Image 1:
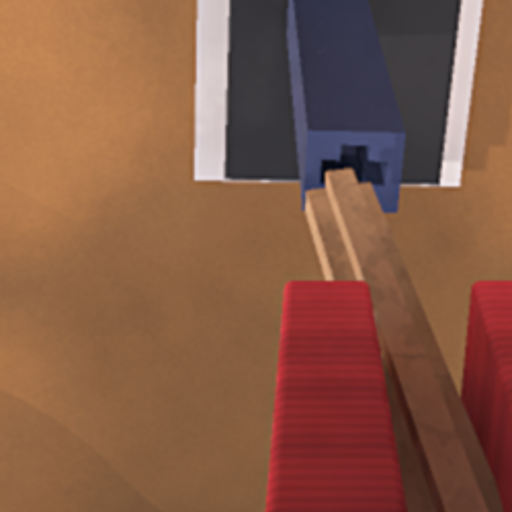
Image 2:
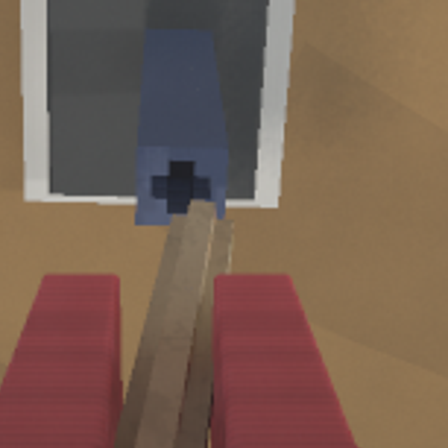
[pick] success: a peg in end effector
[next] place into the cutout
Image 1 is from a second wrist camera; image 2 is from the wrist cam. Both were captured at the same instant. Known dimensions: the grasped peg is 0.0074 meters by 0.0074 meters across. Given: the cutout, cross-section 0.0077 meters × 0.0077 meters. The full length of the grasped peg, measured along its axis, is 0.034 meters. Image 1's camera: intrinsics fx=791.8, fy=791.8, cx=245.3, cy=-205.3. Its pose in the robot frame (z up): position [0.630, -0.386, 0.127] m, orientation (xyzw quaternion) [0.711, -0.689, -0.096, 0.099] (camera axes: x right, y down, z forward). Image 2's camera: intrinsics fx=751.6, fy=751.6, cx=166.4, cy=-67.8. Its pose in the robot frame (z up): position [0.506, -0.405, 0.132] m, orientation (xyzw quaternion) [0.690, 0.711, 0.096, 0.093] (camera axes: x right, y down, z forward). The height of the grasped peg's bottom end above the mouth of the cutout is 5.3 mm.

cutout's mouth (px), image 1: x=353, y=172
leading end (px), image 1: x=337, y=194
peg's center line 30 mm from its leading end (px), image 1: x=444, y=496
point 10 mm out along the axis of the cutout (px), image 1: x=365, y=241
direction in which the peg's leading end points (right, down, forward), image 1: [-0.16, -0.29, 0.94]
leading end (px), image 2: x=203, y=226
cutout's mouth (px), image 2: x=181, y=187
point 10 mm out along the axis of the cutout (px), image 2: x=182, y=239
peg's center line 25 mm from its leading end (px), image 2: x=170, y=400
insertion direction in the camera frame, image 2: [0.00, -0.27, 0.96]
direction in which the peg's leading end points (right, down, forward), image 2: [0.16, -0.25, 0.96]
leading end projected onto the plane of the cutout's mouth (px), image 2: x=201, y=199
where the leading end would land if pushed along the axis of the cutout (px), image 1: x=332, y=160

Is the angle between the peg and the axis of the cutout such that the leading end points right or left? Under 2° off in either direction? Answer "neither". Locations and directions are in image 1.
left

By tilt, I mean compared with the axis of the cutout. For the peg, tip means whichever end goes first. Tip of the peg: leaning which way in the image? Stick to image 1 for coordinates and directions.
Left

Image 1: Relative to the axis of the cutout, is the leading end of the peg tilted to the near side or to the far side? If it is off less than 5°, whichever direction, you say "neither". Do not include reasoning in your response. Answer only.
neither

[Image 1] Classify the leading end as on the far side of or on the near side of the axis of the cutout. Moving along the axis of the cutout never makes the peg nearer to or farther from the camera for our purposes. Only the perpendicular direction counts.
near side

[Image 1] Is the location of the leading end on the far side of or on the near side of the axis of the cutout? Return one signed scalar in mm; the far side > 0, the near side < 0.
-2

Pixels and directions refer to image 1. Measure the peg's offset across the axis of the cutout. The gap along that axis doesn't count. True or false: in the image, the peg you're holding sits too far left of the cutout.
True

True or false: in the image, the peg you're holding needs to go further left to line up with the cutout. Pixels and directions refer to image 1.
False
